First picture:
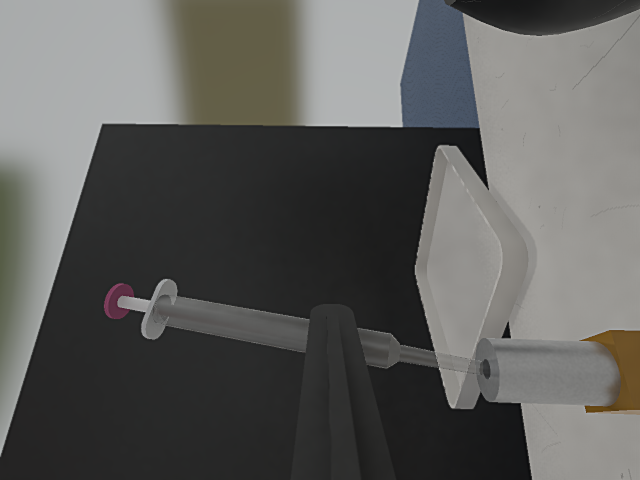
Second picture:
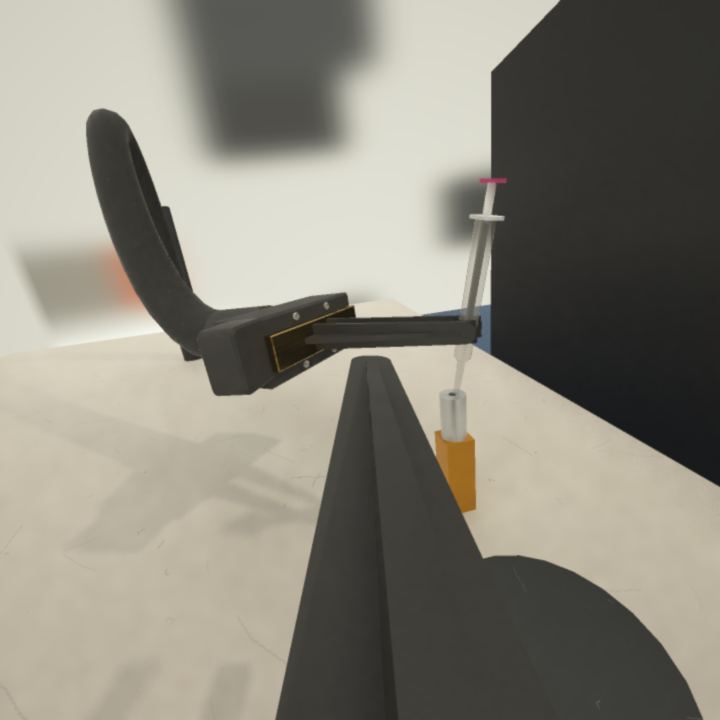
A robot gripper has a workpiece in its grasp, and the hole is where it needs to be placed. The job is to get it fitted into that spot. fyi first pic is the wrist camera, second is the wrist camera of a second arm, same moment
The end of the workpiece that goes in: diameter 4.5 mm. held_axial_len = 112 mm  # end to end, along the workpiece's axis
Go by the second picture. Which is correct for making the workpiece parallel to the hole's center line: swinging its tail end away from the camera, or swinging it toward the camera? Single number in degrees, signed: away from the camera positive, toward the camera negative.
6.1
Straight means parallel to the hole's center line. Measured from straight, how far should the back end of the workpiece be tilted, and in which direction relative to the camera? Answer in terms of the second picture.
6.1°, away from the camera
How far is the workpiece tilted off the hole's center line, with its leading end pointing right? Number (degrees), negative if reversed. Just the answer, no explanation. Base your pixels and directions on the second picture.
-9.6
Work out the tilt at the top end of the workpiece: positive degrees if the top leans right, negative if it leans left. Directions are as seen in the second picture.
+9.6°
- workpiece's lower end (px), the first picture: [481, 368]
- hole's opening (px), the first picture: [486, 369]
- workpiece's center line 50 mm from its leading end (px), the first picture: [300, 334]
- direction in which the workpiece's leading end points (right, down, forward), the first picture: [0.97, 0.13, -0.20]
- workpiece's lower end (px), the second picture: [456, 393]
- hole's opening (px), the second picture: [452, 394]
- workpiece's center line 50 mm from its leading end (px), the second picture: [469, 313]
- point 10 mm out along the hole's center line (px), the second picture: [451, 378]
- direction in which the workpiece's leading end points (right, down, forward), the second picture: [-0.01, 0.89, 0.45]
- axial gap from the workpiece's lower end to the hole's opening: 0.5 mm
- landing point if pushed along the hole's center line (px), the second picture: [456, 393]
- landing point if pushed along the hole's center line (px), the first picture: [483, 368]
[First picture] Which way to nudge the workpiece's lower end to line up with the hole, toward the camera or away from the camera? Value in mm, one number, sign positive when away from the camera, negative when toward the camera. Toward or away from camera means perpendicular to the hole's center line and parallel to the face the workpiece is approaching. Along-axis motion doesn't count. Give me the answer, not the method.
-2.1
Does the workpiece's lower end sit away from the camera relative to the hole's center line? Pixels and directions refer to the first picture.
yes
